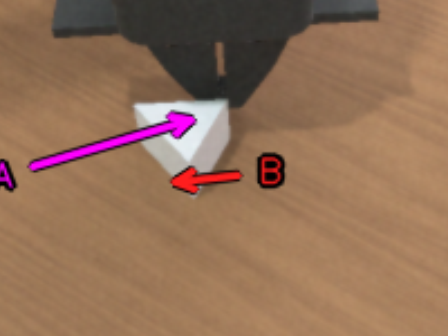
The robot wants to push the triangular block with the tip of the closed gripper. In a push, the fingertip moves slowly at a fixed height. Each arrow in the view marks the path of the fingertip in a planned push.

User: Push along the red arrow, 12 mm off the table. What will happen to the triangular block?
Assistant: It slides, and turns clockwise by about 40° (seen from above).
